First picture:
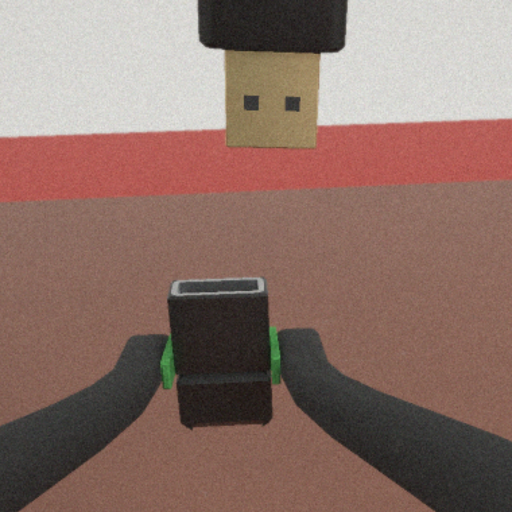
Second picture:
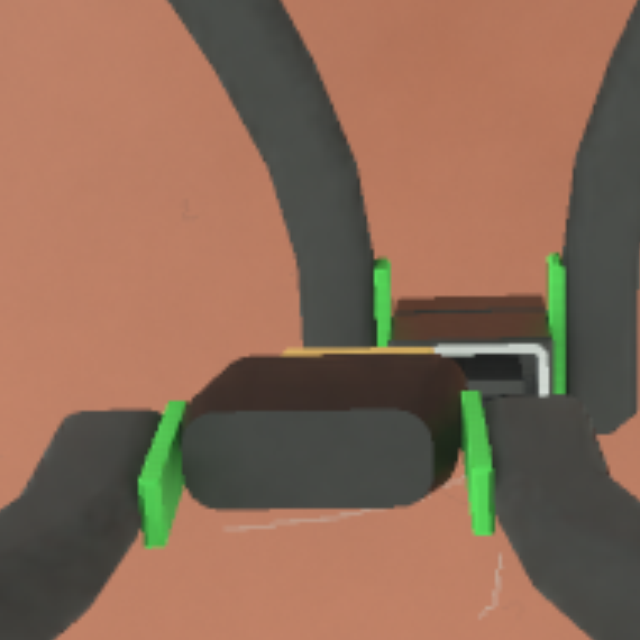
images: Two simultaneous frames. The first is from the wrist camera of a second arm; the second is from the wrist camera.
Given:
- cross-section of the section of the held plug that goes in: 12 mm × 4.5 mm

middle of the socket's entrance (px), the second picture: [471, 380]
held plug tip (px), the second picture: [361, 375]
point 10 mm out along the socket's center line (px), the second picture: [471, 406]
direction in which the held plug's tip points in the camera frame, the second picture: [0.02, -0.26, 0.97]
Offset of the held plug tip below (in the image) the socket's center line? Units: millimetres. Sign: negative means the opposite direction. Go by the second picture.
-5.4
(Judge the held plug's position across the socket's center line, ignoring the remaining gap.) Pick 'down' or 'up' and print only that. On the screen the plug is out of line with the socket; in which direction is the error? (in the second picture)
up
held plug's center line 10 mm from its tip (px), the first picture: [271, 64]
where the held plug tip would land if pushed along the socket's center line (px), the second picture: [374, 322]
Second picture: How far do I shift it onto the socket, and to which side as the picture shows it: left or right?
8.8 mm to the right
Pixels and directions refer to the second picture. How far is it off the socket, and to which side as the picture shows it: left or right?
8.8 mm to the left
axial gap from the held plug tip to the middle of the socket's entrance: 22.1 mm
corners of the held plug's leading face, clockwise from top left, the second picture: [284, 348], [435, 346], [436, 402], [287, 404]
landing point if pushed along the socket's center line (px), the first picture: [275, 297]
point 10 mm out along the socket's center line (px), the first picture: [213, 222]
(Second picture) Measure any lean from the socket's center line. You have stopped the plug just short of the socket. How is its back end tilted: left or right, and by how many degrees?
Left, 2.8°
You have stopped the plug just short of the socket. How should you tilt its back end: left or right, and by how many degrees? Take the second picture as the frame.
Right, 2.8°
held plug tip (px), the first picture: [270, 144]
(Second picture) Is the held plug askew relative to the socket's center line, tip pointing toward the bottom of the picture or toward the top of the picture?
down
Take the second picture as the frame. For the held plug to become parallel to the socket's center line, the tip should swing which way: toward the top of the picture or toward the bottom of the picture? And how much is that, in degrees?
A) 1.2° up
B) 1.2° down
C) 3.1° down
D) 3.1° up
D
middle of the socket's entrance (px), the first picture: [218, 286]
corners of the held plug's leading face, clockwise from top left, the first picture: [226, 139], [313, 141], [316, 149], [225, 147]
